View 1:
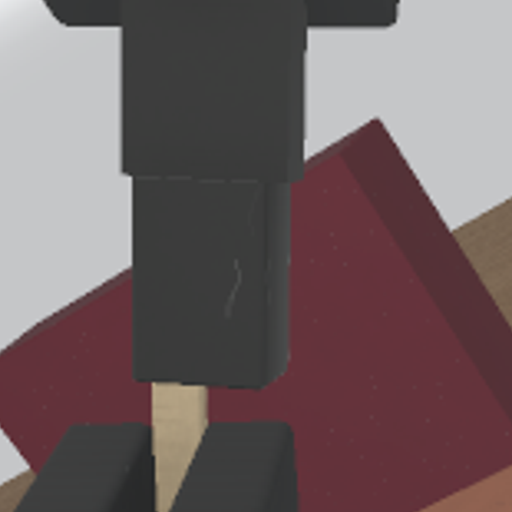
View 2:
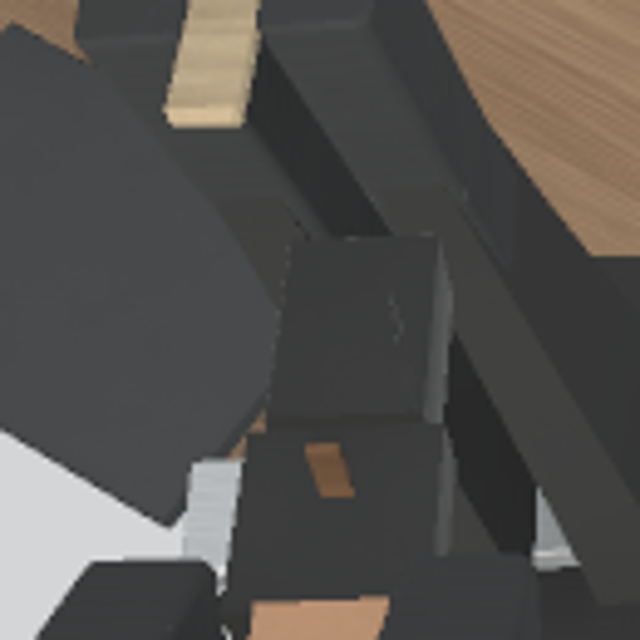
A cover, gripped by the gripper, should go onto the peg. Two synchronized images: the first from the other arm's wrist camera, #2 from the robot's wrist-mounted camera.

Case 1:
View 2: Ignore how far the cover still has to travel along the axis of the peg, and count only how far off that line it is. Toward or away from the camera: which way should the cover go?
Toward the camera
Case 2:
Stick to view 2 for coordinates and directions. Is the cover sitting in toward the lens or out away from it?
out
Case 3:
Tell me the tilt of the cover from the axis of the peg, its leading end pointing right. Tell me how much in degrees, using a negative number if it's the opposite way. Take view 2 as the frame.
-1
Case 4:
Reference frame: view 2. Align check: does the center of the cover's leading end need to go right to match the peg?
No
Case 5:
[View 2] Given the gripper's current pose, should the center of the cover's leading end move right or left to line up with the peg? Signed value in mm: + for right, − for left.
-13.8
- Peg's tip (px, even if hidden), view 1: (177, 339)
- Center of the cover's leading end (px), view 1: (212, 376)
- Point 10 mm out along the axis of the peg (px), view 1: (173, 238)
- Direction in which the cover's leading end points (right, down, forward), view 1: [-0.04, 0.99, 0.16]
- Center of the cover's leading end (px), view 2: (373, 268)
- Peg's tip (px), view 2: (202, 121)
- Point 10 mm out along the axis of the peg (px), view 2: (179, 229)
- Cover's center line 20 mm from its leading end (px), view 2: (349, 481)
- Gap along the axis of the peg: 0.4 mm
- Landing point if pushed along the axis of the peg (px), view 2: (373, 264)
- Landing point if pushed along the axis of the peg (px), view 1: (212, 381)
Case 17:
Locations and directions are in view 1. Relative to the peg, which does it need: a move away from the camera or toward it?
away
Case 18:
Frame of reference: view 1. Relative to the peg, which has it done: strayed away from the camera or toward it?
toward
